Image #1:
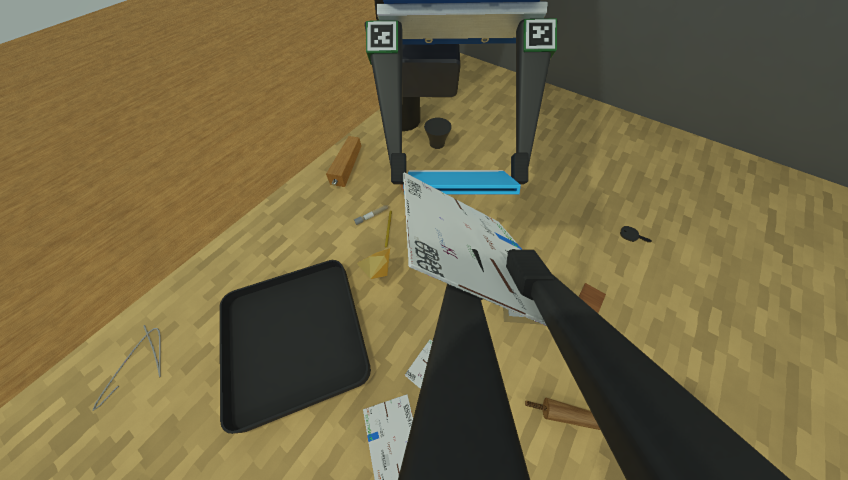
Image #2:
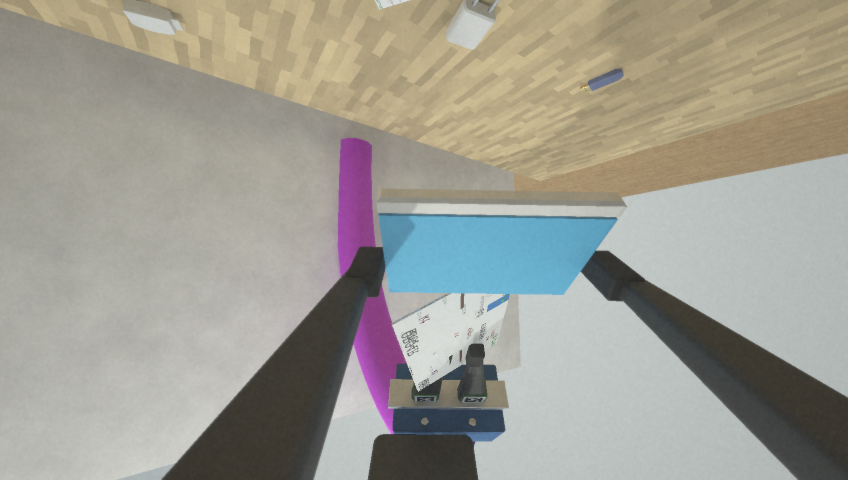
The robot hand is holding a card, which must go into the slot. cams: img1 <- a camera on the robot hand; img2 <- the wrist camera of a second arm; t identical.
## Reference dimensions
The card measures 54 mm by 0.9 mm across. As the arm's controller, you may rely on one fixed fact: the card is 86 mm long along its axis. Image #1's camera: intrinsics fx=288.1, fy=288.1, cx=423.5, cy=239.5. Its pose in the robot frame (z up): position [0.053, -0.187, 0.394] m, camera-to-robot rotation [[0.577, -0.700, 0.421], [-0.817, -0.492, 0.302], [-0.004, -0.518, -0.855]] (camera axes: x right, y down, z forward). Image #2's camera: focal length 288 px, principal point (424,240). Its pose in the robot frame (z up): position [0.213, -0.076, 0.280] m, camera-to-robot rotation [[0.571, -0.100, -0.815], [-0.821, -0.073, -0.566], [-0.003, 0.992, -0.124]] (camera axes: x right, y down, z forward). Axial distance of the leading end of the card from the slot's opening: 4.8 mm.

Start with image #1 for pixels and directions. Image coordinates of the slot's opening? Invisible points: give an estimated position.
(461,190)

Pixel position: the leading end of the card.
(453,198)

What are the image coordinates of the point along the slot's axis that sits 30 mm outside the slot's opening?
(469,209)

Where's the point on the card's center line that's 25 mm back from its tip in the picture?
(463,216)

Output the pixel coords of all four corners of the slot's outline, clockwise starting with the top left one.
(408,188), (515,188), (515,191), (408,191)

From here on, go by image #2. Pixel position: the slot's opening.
(475,287)

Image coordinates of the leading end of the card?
(459,287)

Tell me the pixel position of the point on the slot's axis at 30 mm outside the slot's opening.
(464,326)

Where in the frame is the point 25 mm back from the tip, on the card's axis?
(459,318)

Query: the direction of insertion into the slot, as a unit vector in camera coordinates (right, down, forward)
[0.01, -0.66, -0.75]

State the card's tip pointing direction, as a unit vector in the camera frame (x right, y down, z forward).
[-0.08, -0.66, -0.75]

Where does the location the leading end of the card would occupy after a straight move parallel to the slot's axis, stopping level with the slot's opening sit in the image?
(461,279)

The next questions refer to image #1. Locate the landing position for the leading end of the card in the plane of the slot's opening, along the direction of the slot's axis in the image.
(452,196)

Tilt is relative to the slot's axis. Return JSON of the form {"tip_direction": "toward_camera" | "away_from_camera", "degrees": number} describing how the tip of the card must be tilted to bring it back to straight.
{"tip_direction": "away_from_camera", "degrees": 2.4}

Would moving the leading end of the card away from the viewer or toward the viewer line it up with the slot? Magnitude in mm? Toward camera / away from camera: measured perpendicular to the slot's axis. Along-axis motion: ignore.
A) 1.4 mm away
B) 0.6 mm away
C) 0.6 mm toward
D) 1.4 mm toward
D

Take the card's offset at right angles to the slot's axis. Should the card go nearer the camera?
Yes

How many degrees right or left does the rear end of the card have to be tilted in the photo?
5.2° left.

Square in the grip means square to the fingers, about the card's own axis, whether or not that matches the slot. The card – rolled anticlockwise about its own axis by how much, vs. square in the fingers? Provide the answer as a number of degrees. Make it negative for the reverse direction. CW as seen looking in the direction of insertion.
-28.9

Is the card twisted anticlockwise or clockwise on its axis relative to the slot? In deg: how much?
clockwise, 28.9°

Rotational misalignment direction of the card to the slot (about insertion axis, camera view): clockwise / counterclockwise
clockwise

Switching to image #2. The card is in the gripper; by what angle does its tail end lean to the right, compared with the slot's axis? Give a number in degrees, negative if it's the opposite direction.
+5.3

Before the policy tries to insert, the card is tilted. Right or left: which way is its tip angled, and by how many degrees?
Left, 5.3 degrees

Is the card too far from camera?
Yes

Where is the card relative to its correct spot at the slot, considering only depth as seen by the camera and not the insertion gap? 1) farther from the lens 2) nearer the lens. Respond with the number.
1
